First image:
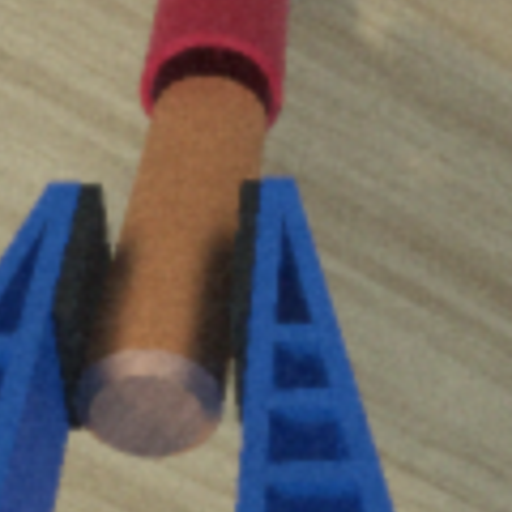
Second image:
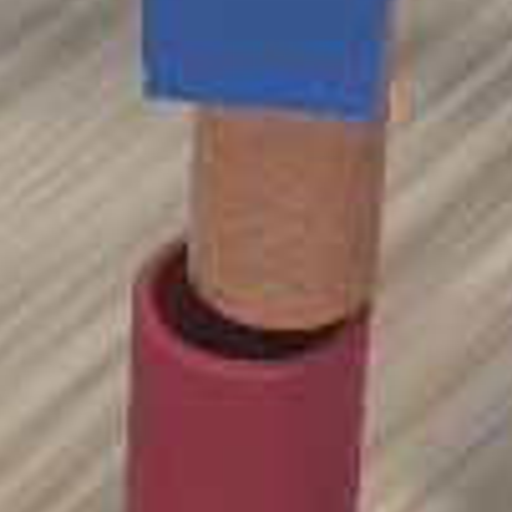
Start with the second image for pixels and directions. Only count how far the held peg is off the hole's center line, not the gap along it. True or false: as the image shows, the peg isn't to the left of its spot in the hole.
True
